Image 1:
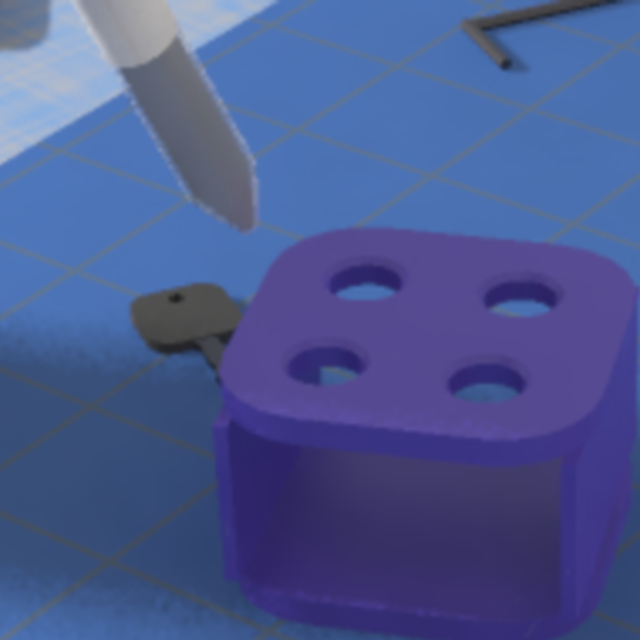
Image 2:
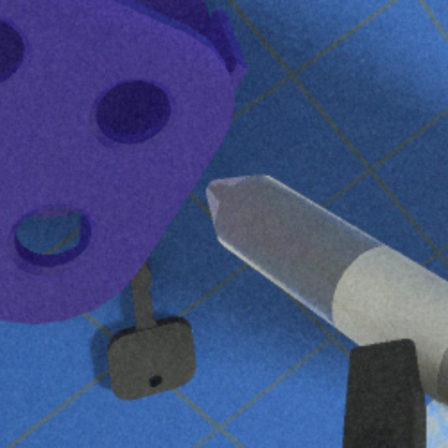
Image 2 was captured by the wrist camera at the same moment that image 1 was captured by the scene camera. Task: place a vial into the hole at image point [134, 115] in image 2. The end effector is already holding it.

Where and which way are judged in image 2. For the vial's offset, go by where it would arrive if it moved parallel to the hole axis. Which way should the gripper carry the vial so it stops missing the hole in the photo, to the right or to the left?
It should carry it to the left.
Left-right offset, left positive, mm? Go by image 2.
-12.6 mm
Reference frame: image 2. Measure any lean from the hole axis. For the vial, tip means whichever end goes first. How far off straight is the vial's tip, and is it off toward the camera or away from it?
3°, away from the camera
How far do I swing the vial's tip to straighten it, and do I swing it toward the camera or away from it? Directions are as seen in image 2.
3°, toward the camera
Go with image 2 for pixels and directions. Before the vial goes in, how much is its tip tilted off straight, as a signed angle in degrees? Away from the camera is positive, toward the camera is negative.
+3°
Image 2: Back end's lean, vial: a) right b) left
a
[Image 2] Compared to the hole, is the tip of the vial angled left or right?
Left.
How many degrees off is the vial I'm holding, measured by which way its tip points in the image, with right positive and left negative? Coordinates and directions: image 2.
-23°
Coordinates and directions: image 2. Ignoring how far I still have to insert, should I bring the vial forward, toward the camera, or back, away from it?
I should bring it forward.
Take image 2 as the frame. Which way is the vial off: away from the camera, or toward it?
away
